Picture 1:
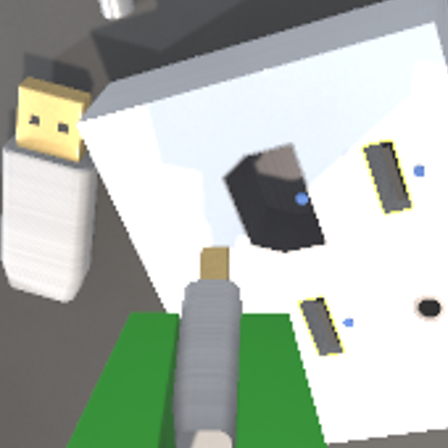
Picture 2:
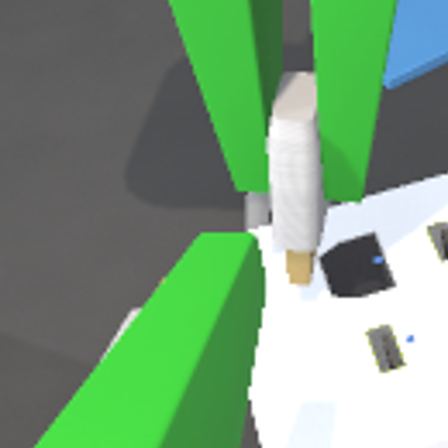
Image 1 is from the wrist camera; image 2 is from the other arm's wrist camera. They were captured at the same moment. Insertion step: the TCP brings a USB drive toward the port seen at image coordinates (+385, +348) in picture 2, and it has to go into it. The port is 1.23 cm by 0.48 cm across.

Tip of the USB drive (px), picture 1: (216, 275)
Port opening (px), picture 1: (321, 327)
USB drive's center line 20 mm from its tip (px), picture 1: (211, 354)
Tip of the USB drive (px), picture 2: (303, 263)
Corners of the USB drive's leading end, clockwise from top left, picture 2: (296, 241), (318, 243), (310, 286), (287, 284)
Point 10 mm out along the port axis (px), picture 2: (376, 313)
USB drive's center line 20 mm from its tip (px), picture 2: (300, 191)
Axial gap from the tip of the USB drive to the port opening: 10 mm
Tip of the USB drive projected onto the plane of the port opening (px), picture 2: (314, 298)
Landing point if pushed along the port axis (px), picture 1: (230, 244)

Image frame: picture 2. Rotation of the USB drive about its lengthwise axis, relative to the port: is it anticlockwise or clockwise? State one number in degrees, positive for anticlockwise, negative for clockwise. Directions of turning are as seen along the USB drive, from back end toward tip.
-21

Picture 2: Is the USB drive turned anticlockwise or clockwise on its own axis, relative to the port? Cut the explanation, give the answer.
Clockwise

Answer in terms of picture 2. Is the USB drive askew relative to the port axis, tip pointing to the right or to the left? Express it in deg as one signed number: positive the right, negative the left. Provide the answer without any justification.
-10

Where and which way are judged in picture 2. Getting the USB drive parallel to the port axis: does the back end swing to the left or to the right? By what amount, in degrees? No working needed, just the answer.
Left, 10 deg

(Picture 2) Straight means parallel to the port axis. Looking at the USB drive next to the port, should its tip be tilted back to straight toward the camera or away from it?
Its tip should be tilted back toward the camera.

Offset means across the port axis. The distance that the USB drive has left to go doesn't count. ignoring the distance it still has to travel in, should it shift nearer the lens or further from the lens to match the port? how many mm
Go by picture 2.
nearer the lens, 20 mm

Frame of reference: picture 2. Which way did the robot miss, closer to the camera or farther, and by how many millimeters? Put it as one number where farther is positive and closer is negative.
+20 mm
